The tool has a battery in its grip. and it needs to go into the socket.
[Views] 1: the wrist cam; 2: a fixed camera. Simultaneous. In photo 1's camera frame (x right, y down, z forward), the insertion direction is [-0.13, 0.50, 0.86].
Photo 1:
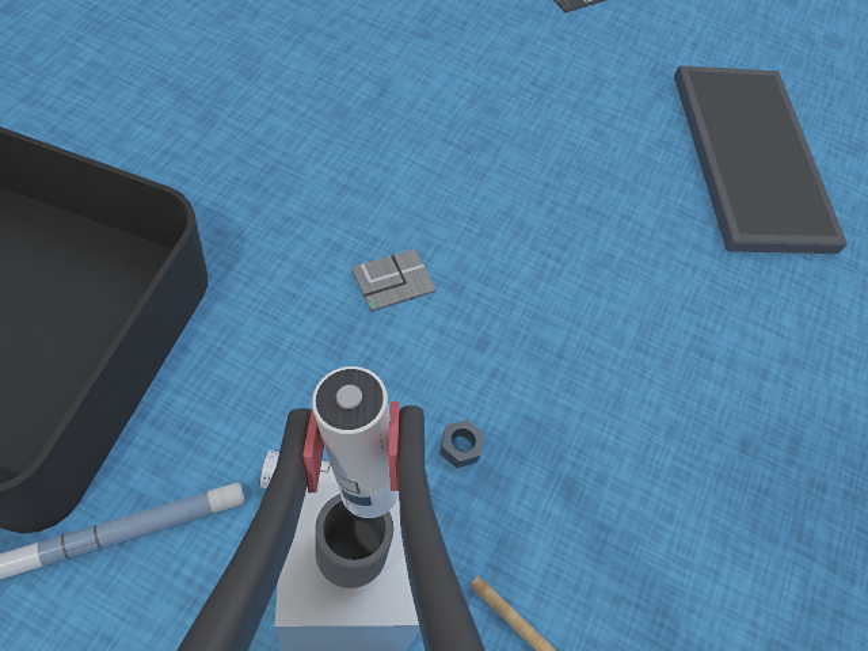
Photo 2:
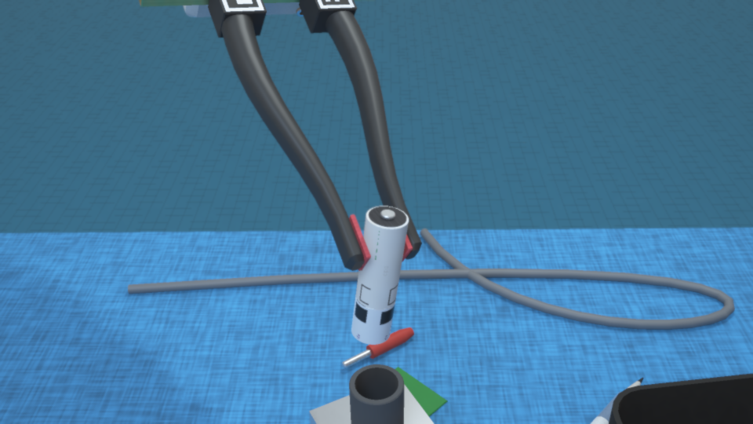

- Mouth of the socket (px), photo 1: (354, 528)
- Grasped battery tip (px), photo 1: (370, 490)
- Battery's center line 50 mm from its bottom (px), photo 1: (349, 398)
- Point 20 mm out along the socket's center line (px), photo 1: (357, 506)
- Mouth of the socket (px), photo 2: (376, 383)
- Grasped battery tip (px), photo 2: (370, 332)
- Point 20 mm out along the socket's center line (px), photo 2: (375, 345)
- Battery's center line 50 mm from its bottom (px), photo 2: (387, 216)
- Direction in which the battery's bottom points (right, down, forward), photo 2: [-0.12, 0.85, 0.51]
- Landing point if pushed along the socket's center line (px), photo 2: (372, 388)
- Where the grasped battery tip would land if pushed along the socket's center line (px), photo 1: (364, 523)

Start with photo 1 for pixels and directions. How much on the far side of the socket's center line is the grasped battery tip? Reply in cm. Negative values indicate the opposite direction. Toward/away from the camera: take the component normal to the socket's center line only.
0.17

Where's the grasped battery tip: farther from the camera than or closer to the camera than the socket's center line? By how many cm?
Farther, 0.17 cm

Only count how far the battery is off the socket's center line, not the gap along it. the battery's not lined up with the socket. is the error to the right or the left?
to the right

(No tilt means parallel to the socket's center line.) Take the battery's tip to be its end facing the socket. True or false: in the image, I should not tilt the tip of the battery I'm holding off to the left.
False

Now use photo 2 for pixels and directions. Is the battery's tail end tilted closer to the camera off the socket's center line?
No
